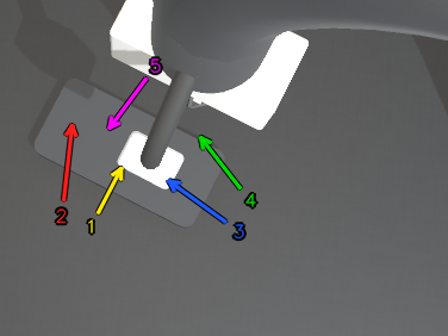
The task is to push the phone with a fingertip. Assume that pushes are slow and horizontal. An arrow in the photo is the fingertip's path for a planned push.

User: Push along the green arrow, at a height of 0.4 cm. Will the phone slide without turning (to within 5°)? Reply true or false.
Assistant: false
